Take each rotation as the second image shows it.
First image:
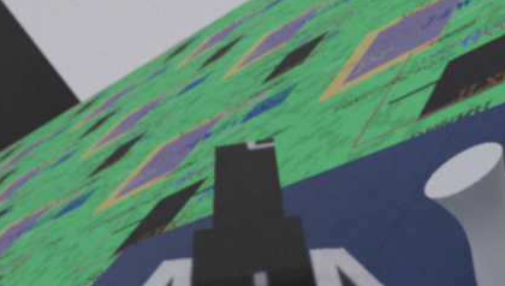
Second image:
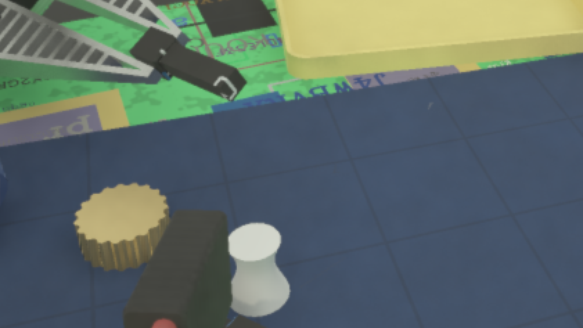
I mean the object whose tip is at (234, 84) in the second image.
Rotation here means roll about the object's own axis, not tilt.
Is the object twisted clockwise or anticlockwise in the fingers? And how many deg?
clockwise, 5°
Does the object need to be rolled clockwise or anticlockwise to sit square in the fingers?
anticlockwise
